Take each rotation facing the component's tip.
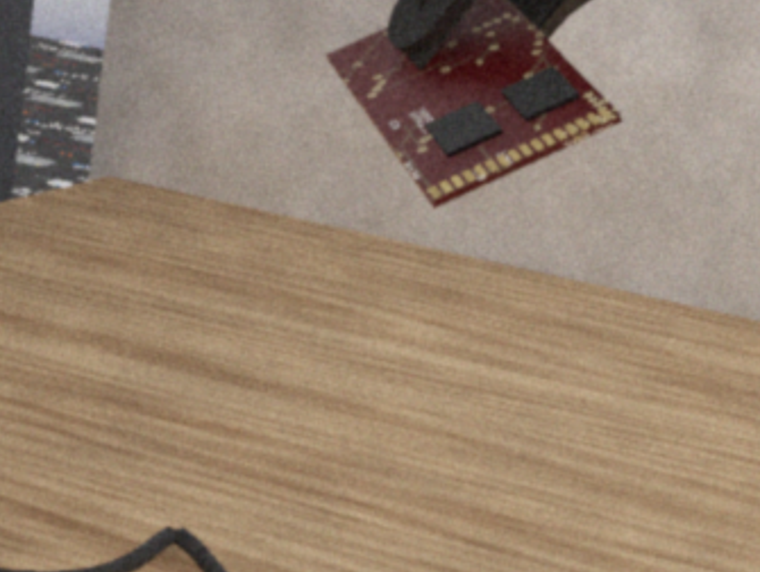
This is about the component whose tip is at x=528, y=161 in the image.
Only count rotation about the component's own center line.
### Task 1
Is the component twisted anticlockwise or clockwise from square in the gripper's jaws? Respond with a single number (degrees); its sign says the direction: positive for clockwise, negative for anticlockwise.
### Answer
32.0
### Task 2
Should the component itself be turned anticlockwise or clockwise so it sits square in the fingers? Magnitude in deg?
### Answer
32.0° anticlockwise
